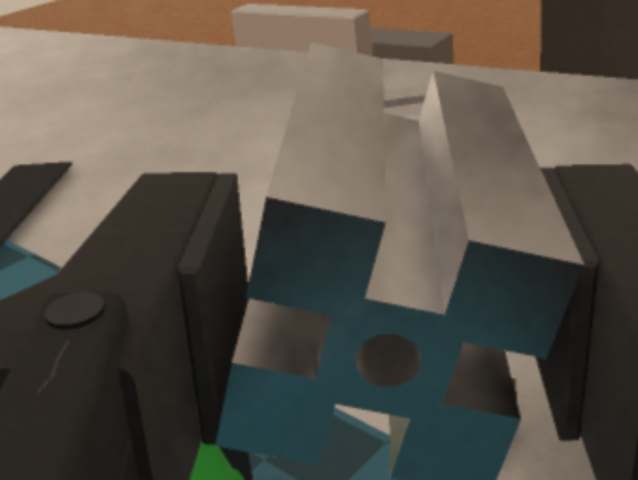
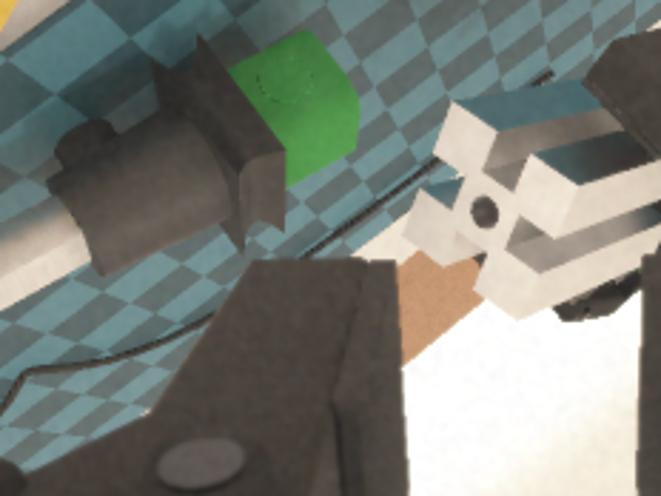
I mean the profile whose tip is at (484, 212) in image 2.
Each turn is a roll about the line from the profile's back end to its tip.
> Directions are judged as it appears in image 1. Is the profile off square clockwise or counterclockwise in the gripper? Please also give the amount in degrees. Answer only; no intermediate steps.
15° clockwise
